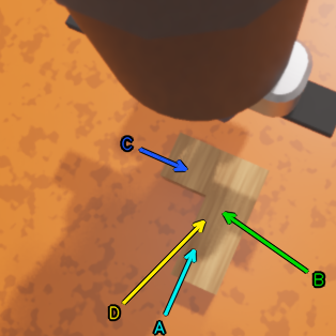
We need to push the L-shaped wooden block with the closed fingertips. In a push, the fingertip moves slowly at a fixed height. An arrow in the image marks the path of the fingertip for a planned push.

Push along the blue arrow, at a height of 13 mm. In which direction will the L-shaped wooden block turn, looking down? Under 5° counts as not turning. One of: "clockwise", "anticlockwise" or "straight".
clockwise
